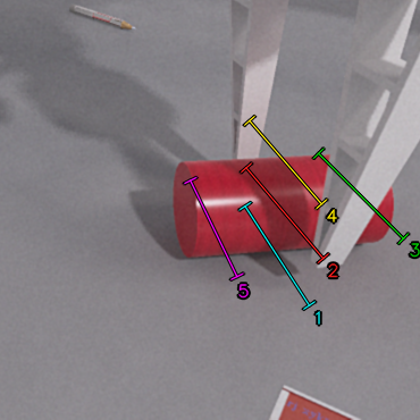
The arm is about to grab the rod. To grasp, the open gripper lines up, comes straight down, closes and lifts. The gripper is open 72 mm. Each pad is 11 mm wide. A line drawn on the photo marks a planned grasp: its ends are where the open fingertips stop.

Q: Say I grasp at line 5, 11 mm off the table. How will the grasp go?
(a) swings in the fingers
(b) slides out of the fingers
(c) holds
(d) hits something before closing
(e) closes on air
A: c
